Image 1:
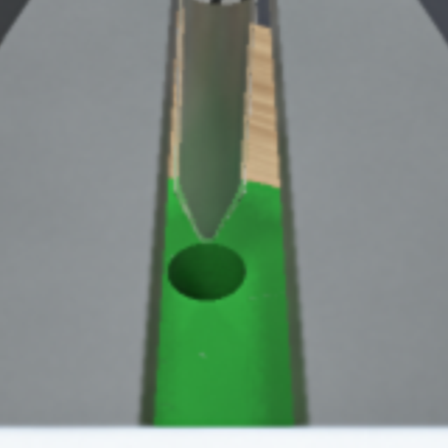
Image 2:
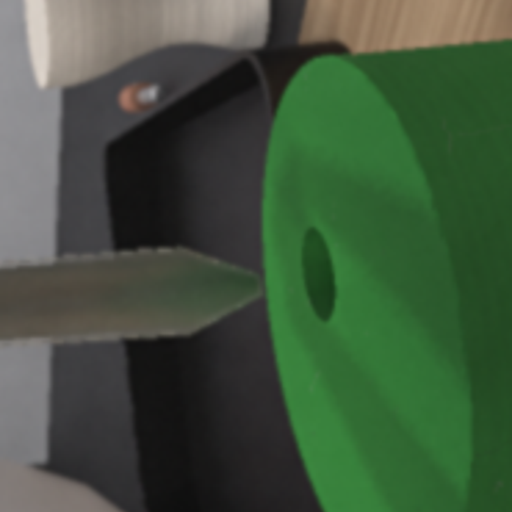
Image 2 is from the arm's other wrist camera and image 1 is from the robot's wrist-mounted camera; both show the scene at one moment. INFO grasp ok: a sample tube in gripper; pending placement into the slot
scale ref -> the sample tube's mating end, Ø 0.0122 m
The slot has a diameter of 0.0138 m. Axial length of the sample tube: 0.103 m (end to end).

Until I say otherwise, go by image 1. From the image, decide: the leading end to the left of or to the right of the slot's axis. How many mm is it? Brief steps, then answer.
Leading end at (206, 236), slot at (206, 271)
Gap along the axis ≈ 9.0 mm
Pushed straight in, it lands at (207, 279)
Its miss has a component of 0.3 px to the right
Scale that way ≈ 5.75 px/mm
Offset = 0.3 / 5.75 = 0.1 mm
Answer: 0.1 mm right
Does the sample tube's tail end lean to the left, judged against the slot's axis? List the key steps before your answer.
Leading end at (206, 236)
30 mm back along its center line: (213, 91)
If it were straight, that would be at (206, 84)
The difference has a component of 7.7 px to the right
At about 6.12 px/mm, that's 7.7 / 6.12 = 1.3 mm
Its tail end leans asin(1.3 / 30) = 2° that way, so its leading end points to the left
Answer: no
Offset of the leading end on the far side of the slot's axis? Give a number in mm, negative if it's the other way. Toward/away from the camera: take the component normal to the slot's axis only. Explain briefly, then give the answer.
Image 1: leading end at (206, 236), slot at (206, 271)
Image 2: leading end at (259, 284), slot at (318, 274)
Let g be the gap along the axis, d the offset away from image 1's camera, and s the offset to the right in image 1
s ≈ 0.1 mm
In image 1 it looks 5.5 mm out along the axis: 0.74 g + 0.67 d = 5.5
In image 2 it looks 8.1 mm out along the axis: 0.95 g + 0.28 d - 0.13 s = 8.1
Solving: g = 9.1 mm, d = -1.8 mm
Answer: -1.8
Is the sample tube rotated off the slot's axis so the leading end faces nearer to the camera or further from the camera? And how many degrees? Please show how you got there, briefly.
Leading end at (206, 236)
30 mm back along its center line: (213, 91)
If it were straight, that would be at (206, 84)
The difference has a component of 6.2 px nearer to the camera
At about 3.65 px/mm, that's 6.2 / 3.65 = 1.7 mm
Its tail end leans asin(1.7 / 30) = 3° that way, so its leading end points further from the camera
Answer: 3° further
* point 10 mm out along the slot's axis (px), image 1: (206, 223)
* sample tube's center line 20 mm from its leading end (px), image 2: (122, 295)
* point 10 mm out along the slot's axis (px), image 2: (248, 280)
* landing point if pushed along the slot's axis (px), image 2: (322, 279)
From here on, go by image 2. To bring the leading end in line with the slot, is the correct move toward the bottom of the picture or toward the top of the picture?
up
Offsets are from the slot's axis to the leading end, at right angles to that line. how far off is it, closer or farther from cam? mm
closer, 1.7 mm
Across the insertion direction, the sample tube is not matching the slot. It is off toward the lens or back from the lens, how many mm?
Toward the lens, 1.7 mm.
